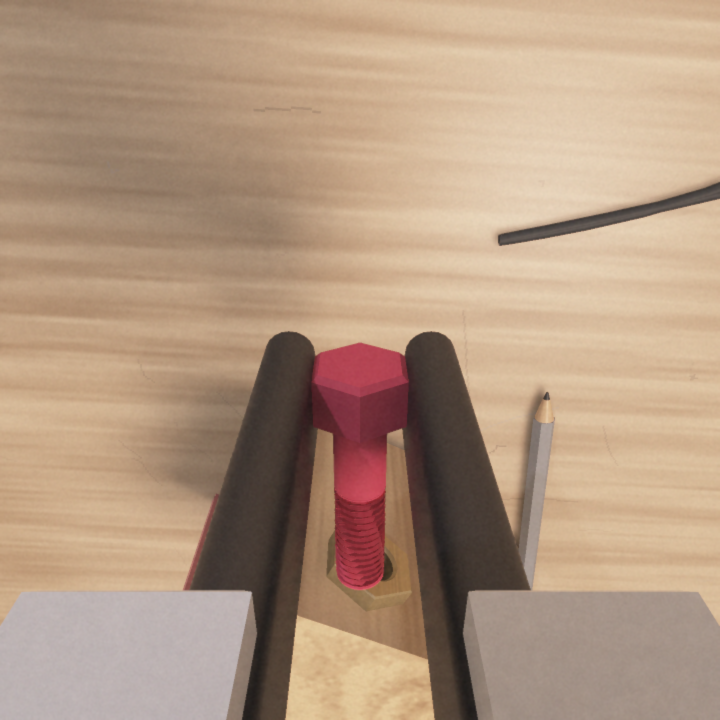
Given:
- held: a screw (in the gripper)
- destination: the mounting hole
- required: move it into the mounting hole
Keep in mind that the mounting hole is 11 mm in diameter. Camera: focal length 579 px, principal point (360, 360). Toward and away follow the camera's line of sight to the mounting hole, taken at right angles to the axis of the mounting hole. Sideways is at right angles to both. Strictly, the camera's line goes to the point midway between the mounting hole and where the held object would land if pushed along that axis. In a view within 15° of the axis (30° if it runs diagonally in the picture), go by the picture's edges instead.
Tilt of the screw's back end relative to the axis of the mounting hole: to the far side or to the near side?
Near side

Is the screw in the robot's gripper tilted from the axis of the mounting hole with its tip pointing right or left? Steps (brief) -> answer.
Tip at (359, 571)
30 mm back along its center line: (359, 454)
If it were straight, that would be at (433, 466)
The difference has a component of 65.3 px left
At about 5.51 px/mm, that's 65.3 / 5.51 = 11.9 mm
Its back end leans asin(11.9 / 30) = 23° that way, so its tip points right
Final answer: Right

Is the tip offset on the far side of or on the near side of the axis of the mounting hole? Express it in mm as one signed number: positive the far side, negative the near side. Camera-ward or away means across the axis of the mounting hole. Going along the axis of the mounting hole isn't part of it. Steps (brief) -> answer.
Tip at (359, 571), mounting hole at (373, 558)
Gap along the axis ≈ 7.7 mm
Pushed straight in, it lands at (343, 595)
Its miss has a component of 47.5 px to the near side
Scale that way ≈ 3.06 px/mm
Offset = 47.5 / 3.06 = 15.5 mm
Final answer: -15.5

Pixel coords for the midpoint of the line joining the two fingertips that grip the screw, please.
(359, 386)

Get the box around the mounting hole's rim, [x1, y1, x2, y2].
[353, 539, 394, 578]

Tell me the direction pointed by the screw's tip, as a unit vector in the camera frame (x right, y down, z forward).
[0.00, 0.88, 0.47]

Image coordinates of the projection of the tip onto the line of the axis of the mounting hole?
(389, 536)
